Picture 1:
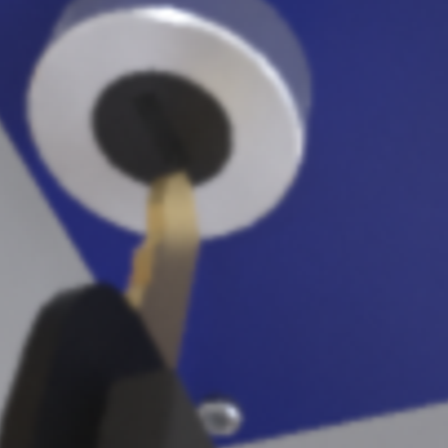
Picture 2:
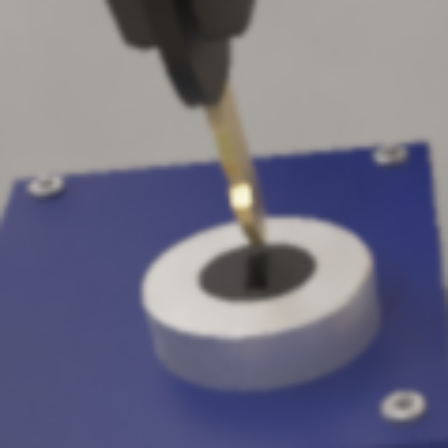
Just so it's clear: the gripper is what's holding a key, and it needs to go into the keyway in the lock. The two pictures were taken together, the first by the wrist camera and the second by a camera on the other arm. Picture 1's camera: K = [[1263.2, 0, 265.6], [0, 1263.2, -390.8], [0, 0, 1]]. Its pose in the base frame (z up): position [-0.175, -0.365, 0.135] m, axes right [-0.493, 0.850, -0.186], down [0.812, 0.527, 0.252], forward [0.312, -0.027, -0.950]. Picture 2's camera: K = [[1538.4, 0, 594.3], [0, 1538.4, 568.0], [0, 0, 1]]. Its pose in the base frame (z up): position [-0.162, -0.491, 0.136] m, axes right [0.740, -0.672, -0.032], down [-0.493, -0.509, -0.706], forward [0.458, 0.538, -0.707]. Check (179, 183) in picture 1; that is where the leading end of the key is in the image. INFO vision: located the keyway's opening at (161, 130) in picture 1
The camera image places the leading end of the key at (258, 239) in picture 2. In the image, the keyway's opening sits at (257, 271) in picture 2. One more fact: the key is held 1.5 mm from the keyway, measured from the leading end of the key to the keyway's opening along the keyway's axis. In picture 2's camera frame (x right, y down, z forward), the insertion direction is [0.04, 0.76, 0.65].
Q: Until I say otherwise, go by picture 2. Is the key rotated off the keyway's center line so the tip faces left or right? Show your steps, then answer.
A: Tip at (258, 239)
20 mm back along its center line: (211, 77)
If it were straight, that would be at (225, 75)
The difference has a component of 13.8 px left
At about 9.3 px/mm, that's 13.8 / 9.3 = 1.5 mm
Its back end leans asin(1.5 / 20) = 4° that way, so its tip points right
So: Right
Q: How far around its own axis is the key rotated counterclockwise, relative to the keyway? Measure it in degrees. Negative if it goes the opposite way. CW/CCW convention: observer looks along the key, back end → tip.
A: -3
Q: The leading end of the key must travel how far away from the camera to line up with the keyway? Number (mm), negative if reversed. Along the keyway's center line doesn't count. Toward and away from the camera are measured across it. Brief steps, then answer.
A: Picture 2: tip at (258, 239), keyway at (257, 271)
Picture 1: tip at (179, 183), keyway at (161, 130)
Let g be the gap along the axis, d the offset away from picture 2's camera, and s the offset to the right in picture 2
s ≈ 0.9 mm
In picture 2 it looks 3.6 mm out along the axis: 0.88 g + 0.48 d = 3.6
In picture 1 it looks 3.1 mm across the axis (right is positive): 0.76 d - 0.65 s = 3.1
Solving: g = 1.4 mm, d = 4.8 mm
So: -4.8
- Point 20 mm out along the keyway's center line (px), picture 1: (103, 307)
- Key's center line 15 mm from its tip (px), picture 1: (151, 313)
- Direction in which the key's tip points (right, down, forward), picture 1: [0.09, -0.29, 0.95]
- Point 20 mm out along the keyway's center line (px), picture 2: (223, 107)
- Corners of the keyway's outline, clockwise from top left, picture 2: (248, 254), (269, 252), (266, 289), (244, 291)
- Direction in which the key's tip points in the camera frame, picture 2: [0.12, 0.75, 0.66]
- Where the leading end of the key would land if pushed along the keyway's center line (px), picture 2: (261, 250)
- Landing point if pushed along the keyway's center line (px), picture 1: (182, 172)
